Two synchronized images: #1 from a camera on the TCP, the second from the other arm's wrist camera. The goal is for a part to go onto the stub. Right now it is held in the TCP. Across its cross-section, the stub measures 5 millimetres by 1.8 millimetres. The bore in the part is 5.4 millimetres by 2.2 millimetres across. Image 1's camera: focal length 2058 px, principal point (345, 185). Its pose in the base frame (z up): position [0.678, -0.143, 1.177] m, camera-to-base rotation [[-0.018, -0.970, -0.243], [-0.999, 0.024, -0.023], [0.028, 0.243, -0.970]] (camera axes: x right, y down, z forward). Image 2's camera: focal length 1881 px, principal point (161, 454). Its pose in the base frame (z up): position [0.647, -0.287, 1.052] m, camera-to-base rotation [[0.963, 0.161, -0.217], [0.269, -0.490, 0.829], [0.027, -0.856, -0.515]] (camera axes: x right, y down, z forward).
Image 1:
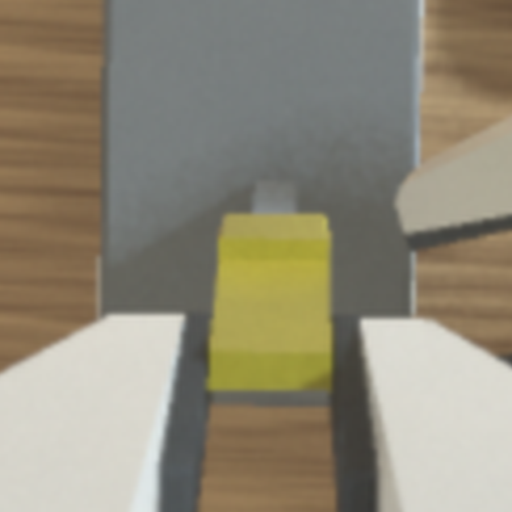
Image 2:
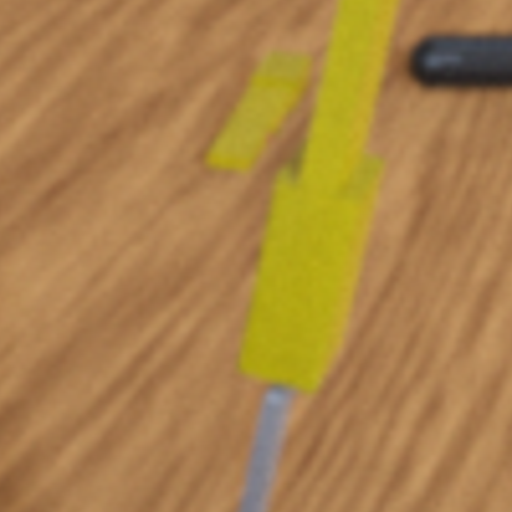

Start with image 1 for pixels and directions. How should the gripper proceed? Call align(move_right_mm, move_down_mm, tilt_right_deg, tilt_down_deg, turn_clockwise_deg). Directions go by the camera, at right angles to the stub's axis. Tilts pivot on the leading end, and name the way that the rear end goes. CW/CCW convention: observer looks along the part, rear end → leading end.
align(0.0, 0.2, 0, 0, 0)

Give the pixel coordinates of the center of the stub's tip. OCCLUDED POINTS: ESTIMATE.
(274, 247)

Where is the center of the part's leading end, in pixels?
(274, 248)

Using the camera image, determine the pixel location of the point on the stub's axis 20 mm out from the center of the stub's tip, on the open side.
(273, 277)

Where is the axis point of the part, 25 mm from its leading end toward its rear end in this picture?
(273, 288)

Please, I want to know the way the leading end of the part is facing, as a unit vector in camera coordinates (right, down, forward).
[-0.03, -0.11, 0.99]

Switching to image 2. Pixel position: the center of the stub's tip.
(281, 383)

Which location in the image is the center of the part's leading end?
(289, 358)

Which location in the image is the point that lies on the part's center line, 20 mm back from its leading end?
(335, 152)

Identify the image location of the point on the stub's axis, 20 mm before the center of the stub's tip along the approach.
(326, 181)

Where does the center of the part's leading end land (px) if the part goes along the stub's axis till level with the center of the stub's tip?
(283, 383)

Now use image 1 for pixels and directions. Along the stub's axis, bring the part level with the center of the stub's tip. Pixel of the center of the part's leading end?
(274, 245)
